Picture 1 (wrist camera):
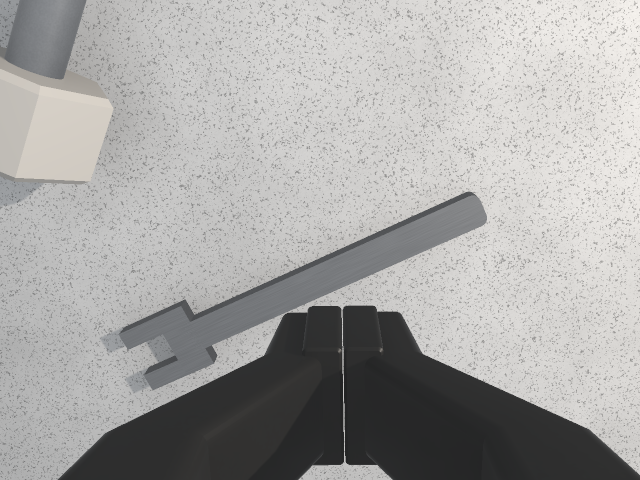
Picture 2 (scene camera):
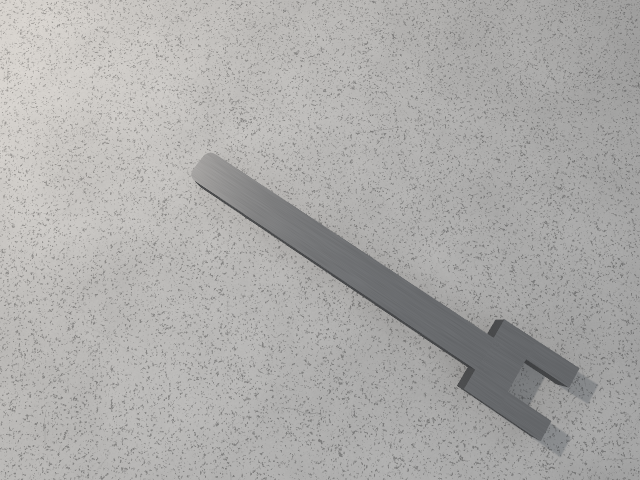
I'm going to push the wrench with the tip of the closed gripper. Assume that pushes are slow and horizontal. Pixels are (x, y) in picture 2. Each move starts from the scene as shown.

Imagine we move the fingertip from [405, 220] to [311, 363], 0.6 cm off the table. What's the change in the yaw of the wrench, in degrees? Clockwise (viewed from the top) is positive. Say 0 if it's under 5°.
-31

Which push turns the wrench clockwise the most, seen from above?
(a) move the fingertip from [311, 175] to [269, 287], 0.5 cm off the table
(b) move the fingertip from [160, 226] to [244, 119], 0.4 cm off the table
(b)

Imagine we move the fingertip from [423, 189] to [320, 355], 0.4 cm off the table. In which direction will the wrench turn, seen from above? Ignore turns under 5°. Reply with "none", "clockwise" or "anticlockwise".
anticlockwise

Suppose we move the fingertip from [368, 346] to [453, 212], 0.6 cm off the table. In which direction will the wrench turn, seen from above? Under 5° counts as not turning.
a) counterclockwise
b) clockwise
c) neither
a
